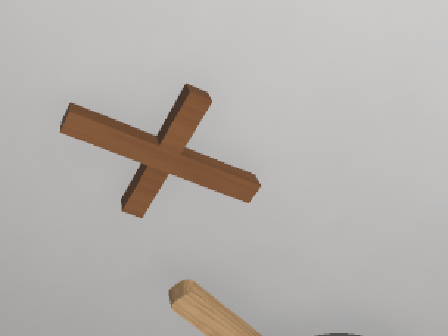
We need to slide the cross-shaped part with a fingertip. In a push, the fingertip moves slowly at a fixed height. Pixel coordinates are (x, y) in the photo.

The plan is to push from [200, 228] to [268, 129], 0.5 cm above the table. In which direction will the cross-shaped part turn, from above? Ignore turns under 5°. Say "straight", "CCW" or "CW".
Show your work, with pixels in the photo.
In the photo, it goes mostly up.
The center of mass is at [162, 154].
The push's line passes right of the center of mass.
Pushing up, right of the center of mass, turns it counterclockwise.
Answer: CCW
